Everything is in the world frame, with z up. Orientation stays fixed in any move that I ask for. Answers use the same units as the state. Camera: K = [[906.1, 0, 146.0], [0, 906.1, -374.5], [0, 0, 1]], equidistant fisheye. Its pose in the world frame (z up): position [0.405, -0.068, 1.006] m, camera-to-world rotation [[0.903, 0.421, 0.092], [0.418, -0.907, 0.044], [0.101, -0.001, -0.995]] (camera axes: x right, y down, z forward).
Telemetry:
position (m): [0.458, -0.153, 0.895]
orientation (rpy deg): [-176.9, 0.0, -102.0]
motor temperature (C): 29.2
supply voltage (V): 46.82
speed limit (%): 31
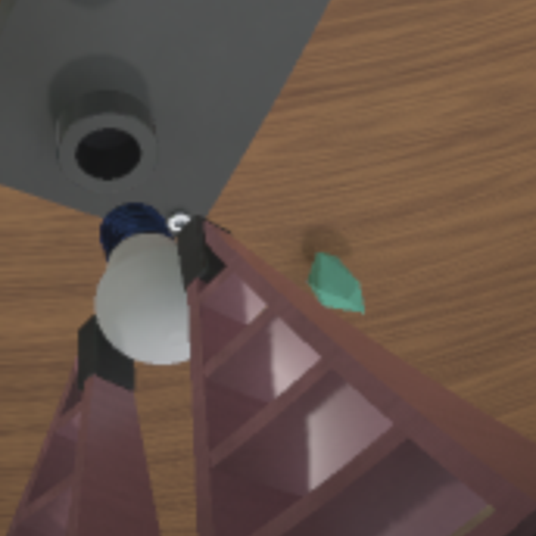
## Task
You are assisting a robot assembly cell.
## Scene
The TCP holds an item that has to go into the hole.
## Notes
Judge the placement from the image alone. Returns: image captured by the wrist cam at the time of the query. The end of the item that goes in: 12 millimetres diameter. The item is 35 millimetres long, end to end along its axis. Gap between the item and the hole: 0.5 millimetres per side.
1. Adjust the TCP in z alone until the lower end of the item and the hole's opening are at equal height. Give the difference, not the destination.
[0.000, 0.000, -0.025]
